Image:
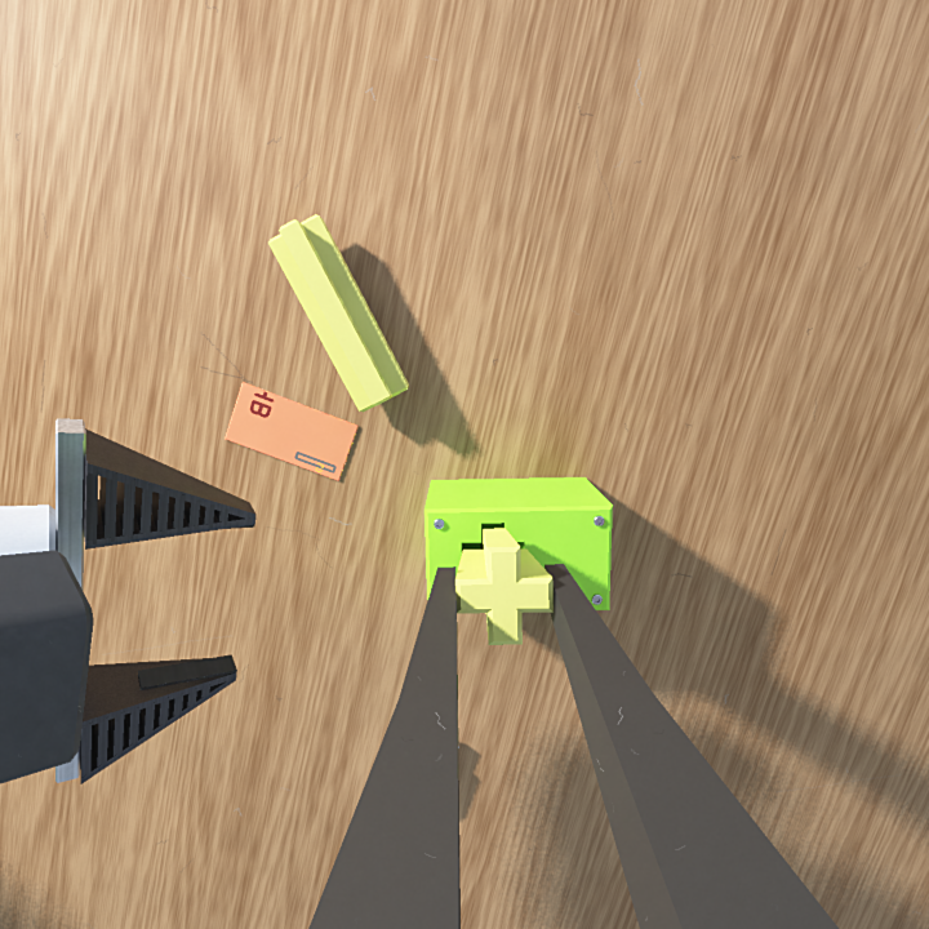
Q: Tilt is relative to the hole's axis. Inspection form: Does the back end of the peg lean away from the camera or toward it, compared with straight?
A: The back end leans 14° toward the camera.
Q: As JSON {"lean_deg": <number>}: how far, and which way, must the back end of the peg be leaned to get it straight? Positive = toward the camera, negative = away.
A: {"lean_deg": -14}
